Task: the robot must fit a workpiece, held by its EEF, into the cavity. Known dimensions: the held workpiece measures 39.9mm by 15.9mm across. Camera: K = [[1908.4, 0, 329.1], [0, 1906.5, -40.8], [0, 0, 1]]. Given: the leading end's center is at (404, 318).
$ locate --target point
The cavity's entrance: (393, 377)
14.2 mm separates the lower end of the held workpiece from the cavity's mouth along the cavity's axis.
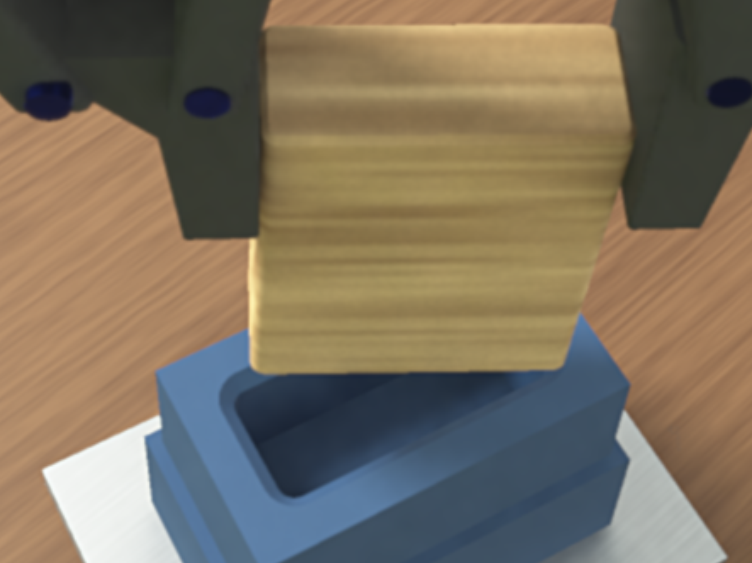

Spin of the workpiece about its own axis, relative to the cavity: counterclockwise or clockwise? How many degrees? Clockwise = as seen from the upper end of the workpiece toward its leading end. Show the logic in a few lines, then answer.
Across its leading end, its midline runs from (255, 320) to (552, 316)
Matched to the cavity, that would run from (271, 379) to (530, 260)
So it's rolled about 26° clockwise
Answer: 26 degrees clockwise

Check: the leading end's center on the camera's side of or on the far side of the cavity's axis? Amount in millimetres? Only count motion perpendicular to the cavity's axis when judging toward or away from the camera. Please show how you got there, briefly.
Leading end at (404, 318), cavity at (393, 377)
Gap along the axis ≈ 14.2 mm
Pushed straight in, it lands at (399, 372)
Its miss has a component of 5.7 px away from the camera
Scale that way ≈ 6.69 px/mm
Offset = 5.7 / 6.69 = 0.9 mm
Answer: 0.9 mm to the far side

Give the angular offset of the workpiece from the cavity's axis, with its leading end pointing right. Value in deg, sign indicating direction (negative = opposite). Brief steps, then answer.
Leading end at (404, 318)
50 mm back along its center line: (443, 92)
If it were straight, that would be at (427, 83)
The difference has a component of 17.4 px right
At about 9.24 px/mm, that's 17.4 / 9.24 = 1.9 mm
Its upper end leans asin(1.9 / 50) = 2° that way, so its leading end points left
Answer: -2

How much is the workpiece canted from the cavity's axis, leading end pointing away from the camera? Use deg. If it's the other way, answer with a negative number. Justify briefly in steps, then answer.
Leading end at (404, 318)
50 mm back along its center line: (443, 92)
If it were straight, that would be at (427, 83)
The difference has a component of 7.5 px towards the camera
At about 7.35 px/mm, that's 7.5 / 7.35 = 1.0 mm
Its upper end leans asin(1.0 / 50) = 1° that way, so its leading end points away from the camera
Answer: 1

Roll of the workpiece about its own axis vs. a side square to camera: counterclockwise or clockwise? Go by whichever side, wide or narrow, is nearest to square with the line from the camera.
counterclockwise

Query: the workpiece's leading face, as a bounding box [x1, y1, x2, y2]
[254, 267, 559, 371]

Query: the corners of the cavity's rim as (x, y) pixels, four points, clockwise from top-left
(227, 391), (490, 267), (556, 364), (286, 497)

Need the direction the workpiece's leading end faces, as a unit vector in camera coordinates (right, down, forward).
[-0.05, 0.63, 0.77]

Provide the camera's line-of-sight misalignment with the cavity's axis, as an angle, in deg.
29

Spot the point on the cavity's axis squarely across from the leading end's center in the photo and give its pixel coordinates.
(398, 323)
